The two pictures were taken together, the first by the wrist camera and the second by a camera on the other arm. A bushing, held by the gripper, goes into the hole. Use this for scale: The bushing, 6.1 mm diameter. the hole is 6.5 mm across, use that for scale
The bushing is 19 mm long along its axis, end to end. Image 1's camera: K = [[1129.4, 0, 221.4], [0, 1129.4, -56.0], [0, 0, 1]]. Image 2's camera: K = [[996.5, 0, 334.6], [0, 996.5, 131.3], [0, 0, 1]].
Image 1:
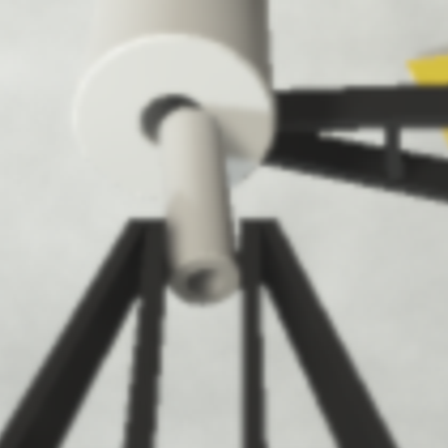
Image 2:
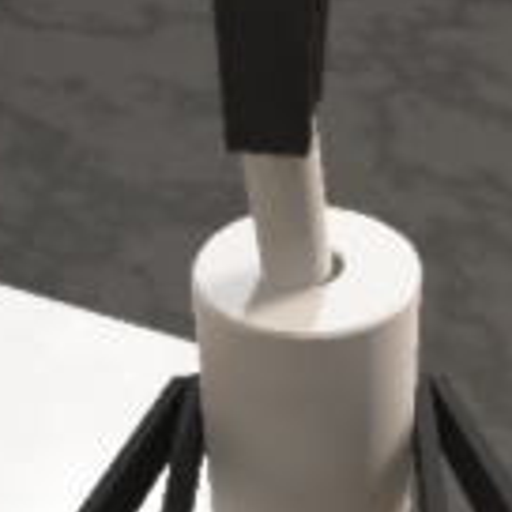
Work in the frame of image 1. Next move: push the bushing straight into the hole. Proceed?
No. Swing the bushing's back end 5.8° to the left and 4.1° nearer to the camera, pivoting on its tip. Move the bushing 1.6 mm to the left and 0.6 mm nearer to the camera. Then push it straight in.
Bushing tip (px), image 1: (190, 132)
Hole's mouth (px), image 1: (173, 123)
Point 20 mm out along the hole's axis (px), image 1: (163, 264)
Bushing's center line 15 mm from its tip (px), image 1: (201, 244)
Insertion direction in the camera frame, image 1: [0.01, -0.44, 0.90]
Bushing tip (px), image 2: (296, 268)
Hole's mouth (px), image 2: (306, 263)
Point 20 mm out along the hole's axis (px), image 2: (303, 52)
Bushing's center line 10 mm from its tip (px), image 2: (283, 173)
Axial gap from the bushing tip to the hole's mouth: 0.5 mm
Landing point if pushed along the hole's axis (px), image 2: (296, 273)
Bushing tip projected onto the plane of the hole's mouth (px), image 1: (190, 129)
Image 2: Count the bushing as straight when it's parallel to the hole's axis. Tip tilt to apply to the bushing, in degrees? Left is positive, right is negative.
+5.1°
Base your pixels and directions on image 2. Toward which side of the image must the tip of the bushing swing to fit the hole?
Left
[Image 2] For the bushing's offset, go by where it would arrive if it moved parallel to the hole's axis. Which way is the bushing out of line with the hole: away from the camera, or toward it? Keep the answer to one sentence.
It is out of line toward the camera.
